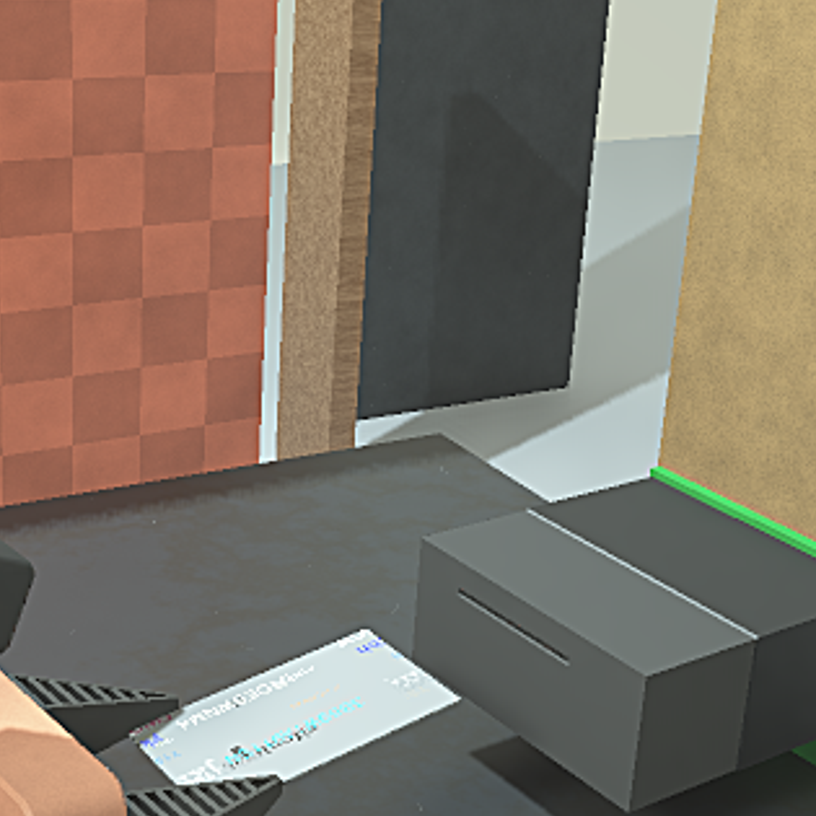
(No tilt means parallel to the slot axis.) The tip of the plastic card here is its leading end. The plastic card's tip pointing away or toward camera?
toward
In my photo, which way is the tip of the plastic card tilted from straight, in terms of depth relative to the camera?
Toward the camera
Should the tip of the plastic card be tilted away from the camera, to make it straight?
Yes
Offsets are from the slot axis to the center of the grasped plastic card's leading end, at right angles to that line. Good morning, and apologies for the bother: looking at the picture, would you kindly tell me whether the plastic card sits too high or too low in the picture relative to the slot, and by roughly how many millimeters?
Too low, by 2 mm
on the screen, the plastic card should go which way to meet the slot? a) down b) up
b
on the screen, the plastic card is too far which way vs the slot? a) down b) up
a
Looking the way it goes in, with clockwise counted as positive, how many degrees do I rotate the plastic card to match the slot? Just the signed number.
+3
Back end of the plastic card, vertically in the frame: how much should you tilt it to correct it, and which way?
6°, up
